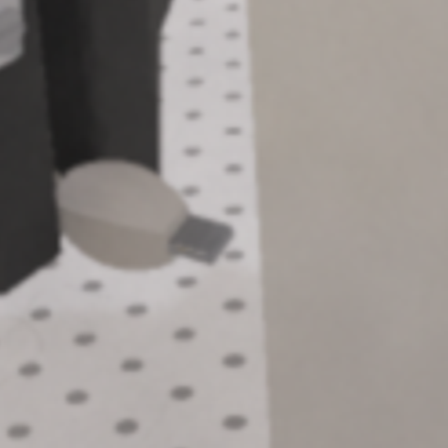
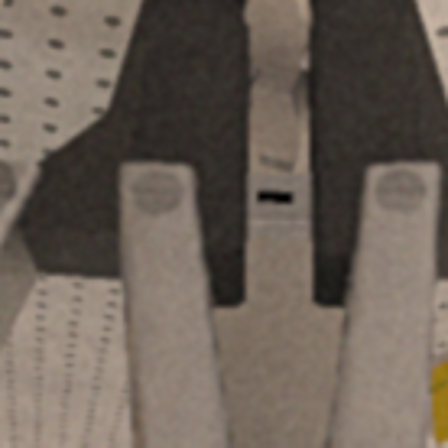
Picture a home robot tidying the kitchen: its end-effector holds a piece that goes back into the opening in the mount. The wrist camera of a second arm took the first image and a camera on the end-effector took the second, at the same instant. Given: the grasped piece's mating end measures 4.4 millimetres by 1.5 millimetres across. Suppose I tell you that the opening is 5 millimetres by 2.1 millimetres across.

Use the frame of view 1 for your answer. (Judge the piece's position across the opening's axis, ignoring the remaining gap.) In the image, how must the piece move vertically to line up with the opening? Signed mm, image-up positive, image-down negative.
-1 mm

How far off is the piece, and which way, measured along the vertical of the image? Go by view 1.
1 mm toward the top

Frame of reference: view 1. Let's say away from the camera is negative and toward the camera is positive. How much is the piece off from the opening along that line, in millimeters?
+1 mm

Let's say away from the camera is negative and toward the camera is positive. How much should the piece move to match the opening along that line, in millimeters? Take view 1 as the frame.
-1 mm
